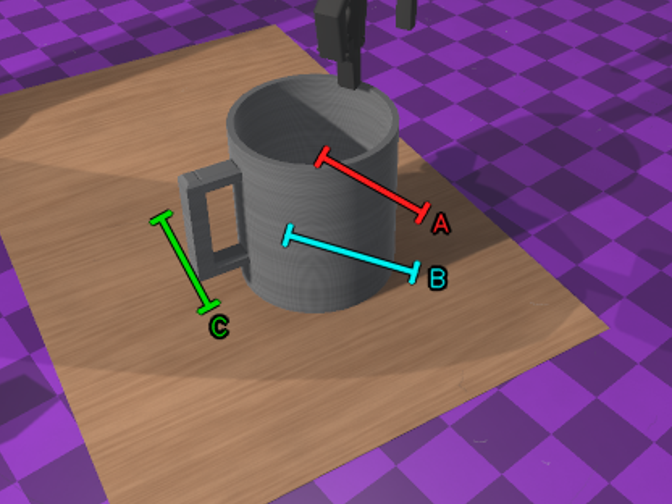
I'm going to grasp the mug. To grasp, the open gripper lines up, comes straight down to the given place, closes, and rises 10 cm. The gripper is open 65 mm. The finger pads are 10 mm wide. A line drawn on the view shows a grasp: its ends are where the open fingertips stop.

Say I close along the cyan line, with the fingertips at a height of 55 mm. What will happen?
A finger hits the mug on the way in.
